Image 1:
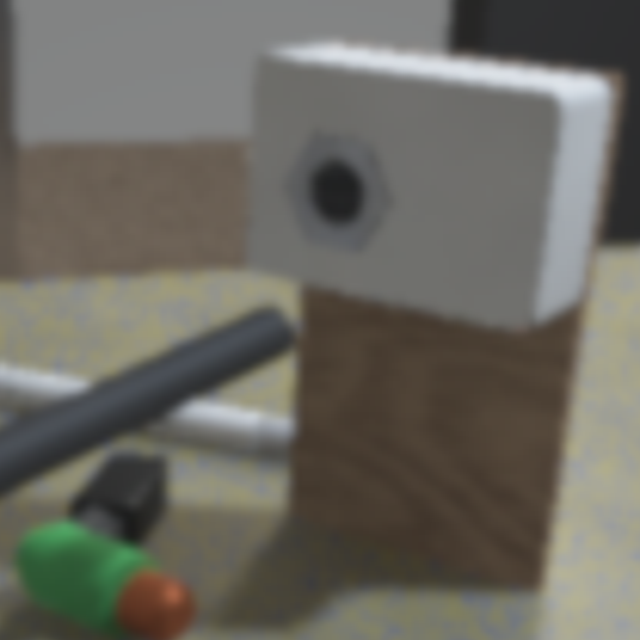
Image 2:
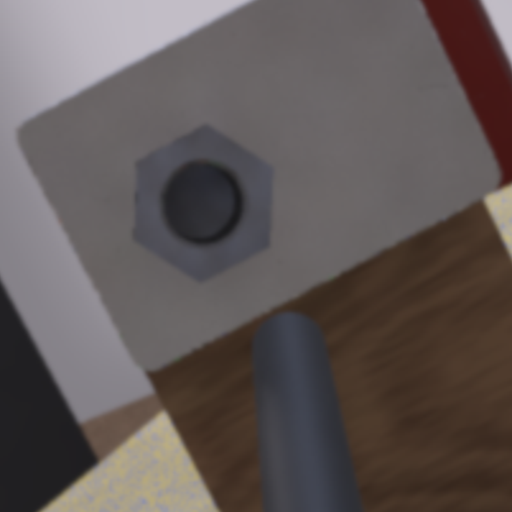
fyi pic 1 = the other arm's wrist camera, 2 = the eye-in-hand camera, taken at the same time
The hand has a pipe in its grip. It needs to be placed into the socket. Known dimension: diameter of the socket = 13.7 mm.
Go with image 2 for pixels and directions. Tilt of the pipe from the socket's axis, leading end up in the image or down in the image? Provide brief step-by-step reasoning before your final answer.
Leading end at [288, 348]
50 mm back along its center line: [305, 461]
If it were straight, that would be at [331, 393]
The difference has a component of 69.1 px down in the image
At about 7.66 px/mm, that's 69.1 / 7.66 = 9.0 mm
Its rear end leans asin(9.0 / 50) = 10° that way, so its leading end points up in the image
Answer: Up
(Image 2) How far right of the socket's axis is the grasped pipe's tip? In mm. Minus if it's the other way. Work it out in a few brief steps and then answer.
Leading end at [288, 348], socket at [203, 204]
Gap along the axis ≈ 22.6 mm
Pushed straight in, it lands at [274, 333]
Its miss has a component of 71.0 px right
Scale that way ≈ 5.77 px/mm
Offset = 71.0 / 5.77 = 12.3 mm
Answer: 12.3
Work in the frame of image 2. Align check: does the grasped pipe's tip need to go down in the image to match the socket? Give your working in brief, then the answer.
Leading end at [288, 348], socket at [203, 204]
Gap along the axis ≈ 22.6 mm
Pushed straight in, it lands at [274, 333]
Its miss has a component of 129.4 px down in the image
Scale that way ≈ 5.83 px/mm
Offset = 129.4 / 5.83 = 22.2 mm
Answer: No
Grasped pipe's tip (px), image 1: [274, 331]
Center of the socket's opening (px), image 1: [335, 193]
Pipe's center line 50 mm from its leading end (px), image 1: [99, 414]
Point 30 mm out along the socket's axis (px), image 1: [257, 215]
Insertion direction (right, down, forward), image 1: [0.55, -0.33, 0.77]
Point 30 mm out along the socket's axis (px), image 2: [214, 209]
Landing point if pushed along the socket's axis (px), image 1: [329, 308]
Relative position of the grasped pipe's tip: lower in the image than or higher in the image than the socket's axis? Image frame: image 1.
Lower
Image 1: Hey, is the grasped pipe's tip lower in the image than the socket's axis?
Yes
